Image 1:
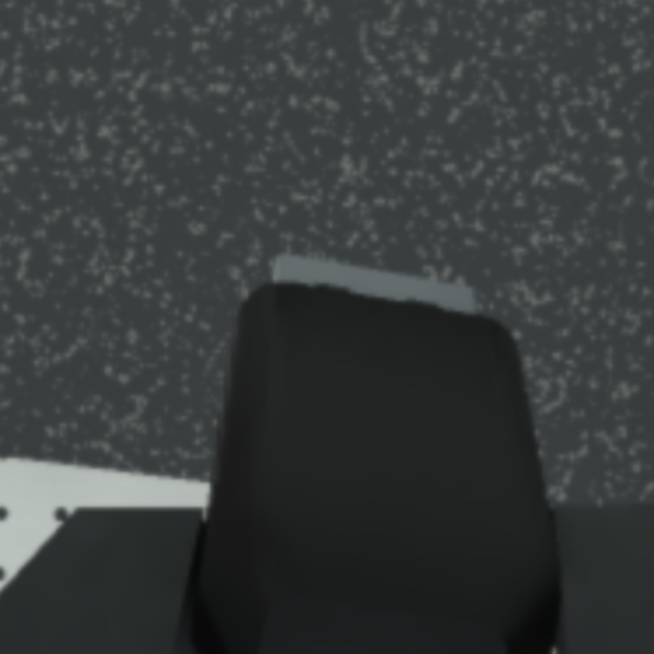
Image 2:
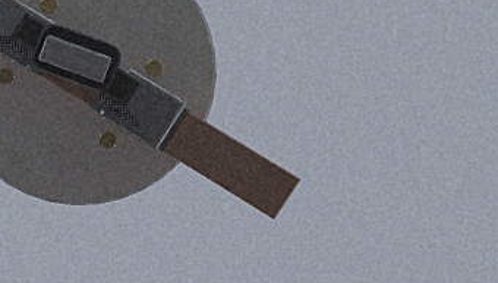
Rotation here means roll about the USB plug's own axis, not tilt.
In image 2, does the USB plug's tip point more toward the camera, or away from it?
toward
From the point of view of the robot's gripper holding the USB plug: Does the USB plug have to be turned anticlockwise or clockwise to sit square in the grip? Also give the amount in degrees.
11° anticlockwise
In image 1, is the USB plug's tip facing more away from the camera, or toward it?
away
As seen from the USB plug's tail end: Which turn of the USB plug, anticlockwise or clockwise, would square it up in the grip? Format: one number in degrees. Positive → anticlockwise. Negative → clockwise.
+11
